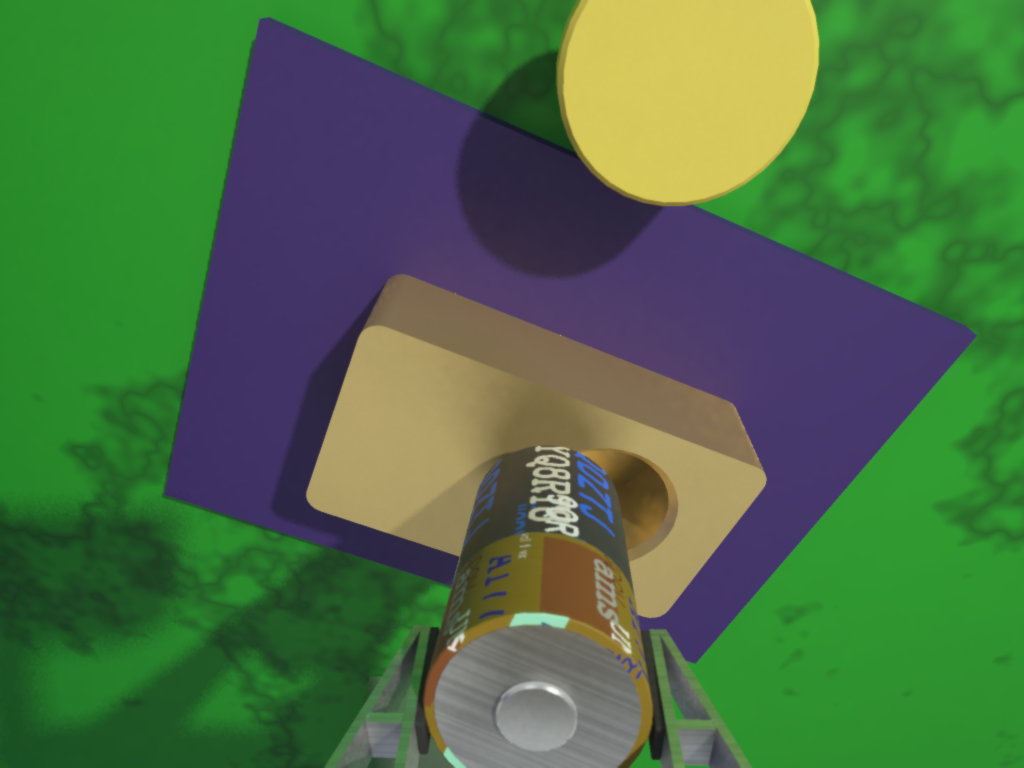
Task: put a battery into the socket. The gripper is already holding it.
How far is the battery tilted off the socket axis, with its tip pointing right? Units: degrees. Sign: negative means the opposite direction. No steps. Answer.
+1
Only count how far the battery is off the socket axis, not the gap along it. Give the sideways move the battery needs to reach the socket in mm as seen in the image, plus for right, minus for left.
+12.6 mm
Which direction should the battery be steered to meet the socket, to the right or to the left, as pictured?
It should be steered to the right.
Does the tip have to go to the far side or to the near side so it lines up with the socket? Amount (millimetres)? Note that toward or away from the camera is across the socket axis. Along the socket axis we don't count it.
Far side, 9.4 mm
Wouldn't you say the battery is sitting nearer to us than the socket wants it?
Yes
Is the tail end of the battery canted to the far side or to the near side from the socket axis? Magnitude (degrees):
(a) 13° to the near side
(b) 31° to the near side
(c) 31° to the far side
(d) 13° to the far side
a
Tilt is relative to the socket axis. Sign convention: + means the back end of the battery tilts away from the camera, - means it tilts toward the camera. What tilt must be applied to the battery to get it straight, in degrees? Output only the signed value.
+13
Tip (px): [546, 512]
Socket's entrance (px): [600, 510]
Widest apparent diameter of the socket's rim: 138 px
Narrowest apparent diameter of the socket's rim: 105 px
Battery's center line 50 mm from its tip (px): [539, 661]
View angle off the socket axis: 41°
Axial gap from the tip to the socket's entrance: 10.4 mm
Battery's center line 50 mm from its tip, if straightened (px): [549, 714]
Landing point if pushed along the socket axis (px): [546, 483]
